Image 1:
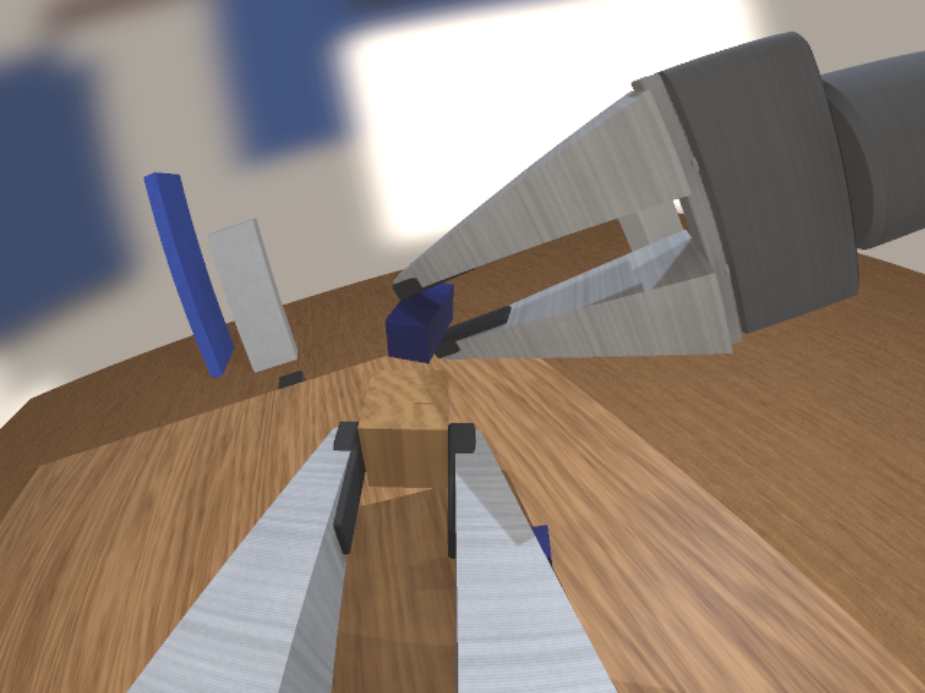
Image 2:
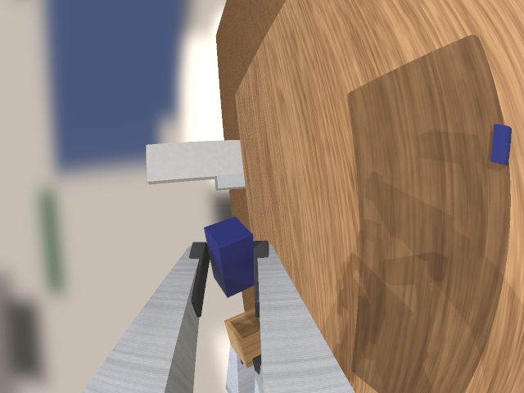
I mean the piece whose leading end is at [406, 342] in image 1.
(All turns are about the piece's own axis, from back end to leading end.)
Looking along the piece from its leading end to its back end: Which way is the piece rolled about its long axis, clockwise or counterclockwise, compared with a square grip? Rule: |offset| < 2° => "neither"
Clockwise
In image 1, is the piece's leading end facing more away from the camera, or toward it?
Toward
